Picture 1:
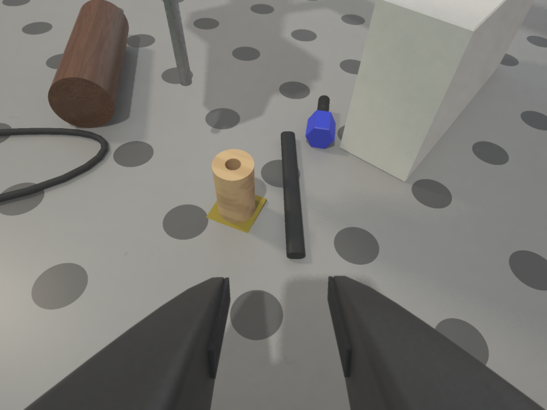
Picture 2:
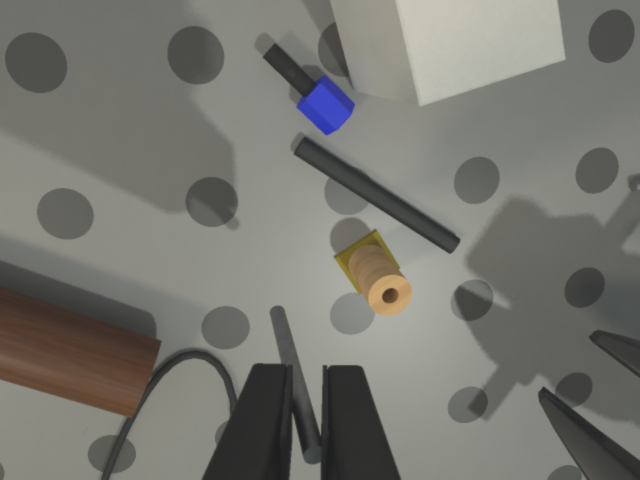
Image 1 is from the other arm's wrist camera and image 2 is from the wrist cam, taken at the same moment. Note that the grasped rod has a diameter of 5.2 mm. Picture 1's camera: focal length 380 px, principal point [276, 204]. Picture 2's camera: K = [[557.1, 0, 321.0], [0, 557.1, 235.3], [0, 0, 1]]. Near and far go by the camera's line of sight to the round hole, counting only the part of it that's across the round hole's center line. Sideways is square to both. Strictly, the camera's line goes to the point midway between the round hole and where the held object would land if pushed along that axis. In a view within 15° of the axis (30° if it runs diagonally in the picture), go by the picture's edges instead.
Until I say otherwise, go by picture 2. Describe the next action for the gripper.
Shift the grasped rod 3.83 cm to the right and 2.03 cm away from the viewer. Then push it straight in.
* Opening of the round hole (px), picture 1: [233, 164]
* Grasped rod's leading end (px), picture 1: [186, 82]
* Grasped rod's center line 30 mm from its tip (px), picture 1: [173, 13]
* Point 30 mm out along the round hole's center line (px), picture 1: [227, 103]
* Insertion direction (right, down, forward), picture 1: [-0.03, 0.59, 0.80]
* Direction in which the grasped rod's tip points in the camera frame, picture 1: [-0.03, 0.59, 0.80]
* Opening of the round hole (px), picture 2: [390, 295]
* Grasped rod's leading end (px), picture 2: [277, 312]
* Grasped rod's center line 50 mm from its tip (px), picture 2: [301, 407]
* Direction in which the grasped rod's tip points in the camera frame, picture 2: [-0.20, -0.36, 0.91]
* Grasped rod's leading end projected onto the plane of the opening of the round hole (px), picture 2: [273, 297]
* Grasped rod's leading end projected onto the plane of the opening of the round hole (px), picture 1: [189, 102]
